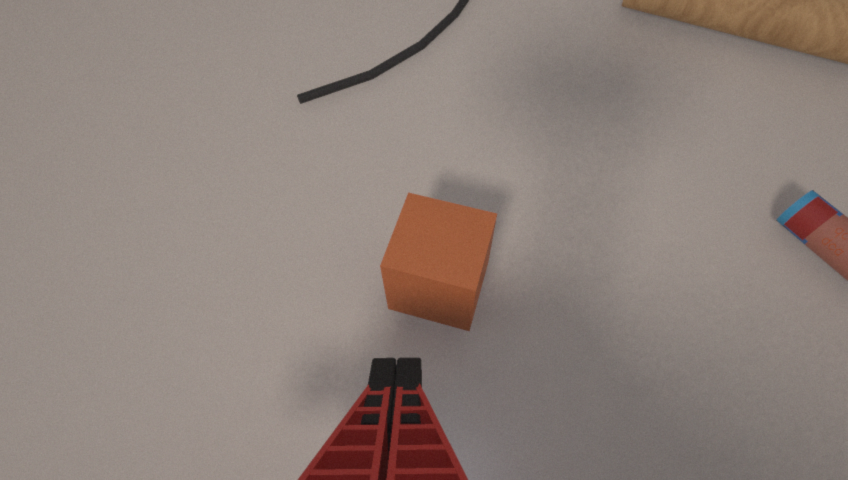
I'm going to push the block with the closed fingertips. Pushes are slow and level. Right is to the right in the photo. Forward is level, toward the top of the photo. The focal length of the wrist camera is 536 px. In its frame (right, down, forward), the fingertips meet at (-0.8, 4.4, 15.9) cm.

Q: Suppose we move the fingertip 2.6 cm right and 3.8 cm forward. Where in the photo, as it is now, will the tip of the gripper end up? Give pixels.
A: (479, 272)

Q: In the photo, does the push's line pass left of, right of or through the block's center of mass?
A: Right of it

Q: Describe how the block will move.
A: It slides, and turns counterclockwise by about 45° (seen from above).

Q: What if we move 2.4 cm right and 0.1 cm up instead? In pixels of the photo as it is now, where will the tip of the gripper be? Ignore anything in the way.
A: (477, 386)
